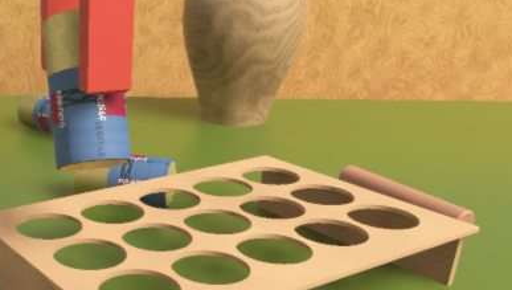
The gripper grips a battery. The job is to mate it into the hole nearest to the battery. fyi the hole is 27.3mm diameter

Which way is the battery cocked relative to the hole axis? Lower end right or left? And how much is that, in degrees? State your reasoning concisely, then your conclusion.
Lower end at (93, 165)
50 mm back along its center line: (79, 20)
If it were straight, that would be at (96, 12)
The difference has a component of 17.9 px left
At about 3.05 px/mm, that's 17.9 / 3.05 = 5.9 mm
Its tail end leans asin(5.9 / 50) = 7° that way, so its lower end points right
Answer: Right, 7°

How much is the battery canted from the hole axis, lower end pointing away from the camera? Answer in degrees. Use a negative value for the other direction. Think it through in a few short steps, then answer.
If it were straight, the battery would be seen about 72° from end-on
It's seen about 96° from end-on
Its tail end leans 96 - 72 = 24° farther from the camera, so its lower end points closer to the camera
Answer: -24
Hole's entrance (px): (89, 253)
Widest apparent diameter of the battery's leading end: 75 px
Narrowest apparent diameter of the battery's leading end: 8 px
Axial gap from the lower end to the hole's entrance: 33.6 mm
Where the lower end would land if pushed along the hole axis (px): (92, 253)
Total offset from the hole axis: 1.0 mm
